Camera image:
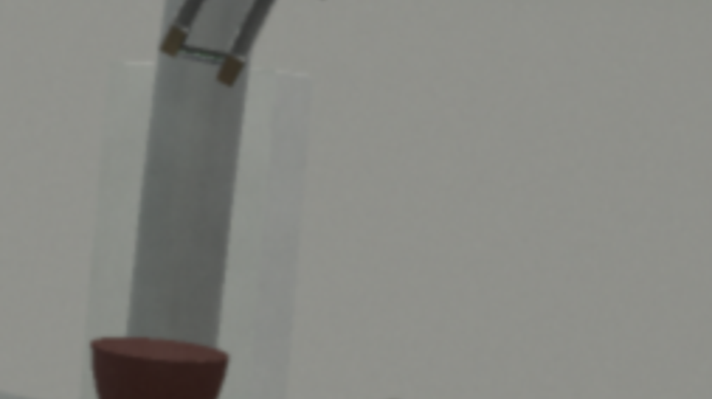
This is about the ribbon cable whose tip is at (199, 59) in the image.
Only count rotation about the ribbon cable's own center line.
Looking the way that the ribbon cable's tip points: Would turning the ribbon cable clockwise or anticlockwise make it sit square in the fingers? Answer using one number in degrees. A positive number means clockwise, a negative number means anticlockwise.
-17
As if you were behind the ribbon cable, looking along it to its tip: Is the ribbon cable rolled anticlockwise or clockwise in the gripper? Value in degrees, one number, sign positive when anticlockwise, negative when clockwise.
-17
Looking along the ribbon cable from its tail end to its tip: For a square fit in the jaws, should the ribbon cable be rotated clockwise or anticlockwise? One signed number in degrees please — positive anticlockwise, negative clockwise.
17
